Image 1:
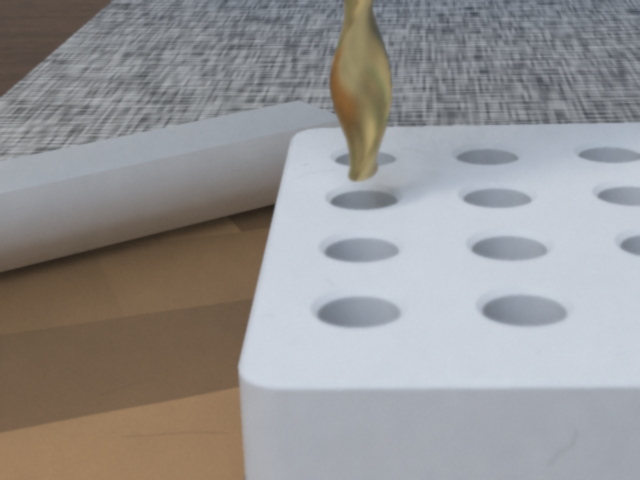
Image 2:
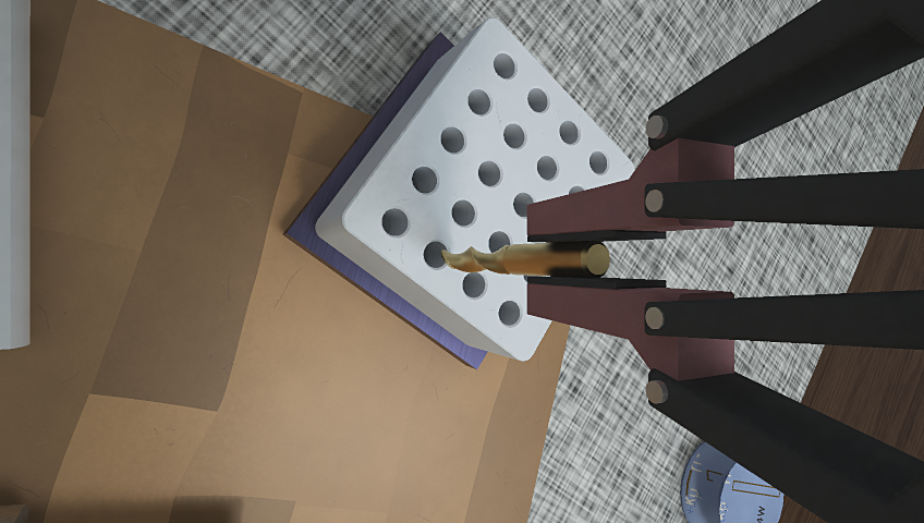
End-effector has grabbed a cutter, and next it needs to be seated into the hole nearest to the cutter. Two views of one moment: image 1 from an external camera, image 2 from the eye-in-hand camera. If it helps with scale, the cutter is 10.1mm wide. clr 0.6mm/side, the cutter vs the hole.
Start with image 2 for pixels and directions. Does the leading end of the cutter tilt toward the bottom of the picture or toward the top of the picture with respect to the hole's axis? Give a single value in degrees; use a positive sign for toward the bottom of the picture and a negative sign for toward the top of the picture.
-0.7
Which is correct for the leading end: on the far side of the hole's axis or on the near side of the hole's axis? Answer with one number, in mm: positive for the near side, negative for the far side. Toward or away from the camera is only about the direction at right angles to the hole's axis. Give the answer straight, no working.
-3.0
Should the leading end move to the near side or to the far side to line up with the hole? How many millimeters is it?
3.0 mm to the near side
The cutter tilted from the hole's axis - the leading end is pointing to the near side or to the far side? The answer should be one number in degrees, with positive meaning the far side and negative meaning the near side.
-0.2
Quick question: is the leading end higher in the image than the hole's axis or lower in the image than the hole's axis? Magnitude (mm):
2.2 mm lower
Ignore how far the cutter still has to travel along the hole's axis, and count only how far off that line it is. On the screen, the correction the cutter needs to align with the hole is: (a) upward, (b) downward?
(a) upward
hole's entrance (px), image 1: (363, 196)
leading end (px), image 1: (363, 171)
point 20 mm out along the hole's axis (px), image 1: (361, 81)
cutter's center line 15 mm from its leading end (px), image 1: (360, 83)
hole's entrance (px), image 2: (436, 254)
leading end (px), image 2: (449, 259)
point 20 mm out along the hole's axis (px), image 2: (457, 253)
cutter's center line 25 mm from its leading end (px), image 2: (478, 259)
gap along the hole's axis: 5.7 mm
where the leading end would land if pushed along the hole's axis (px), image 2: (443, 259)
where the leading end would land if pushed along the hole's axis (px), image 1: (363, 204)
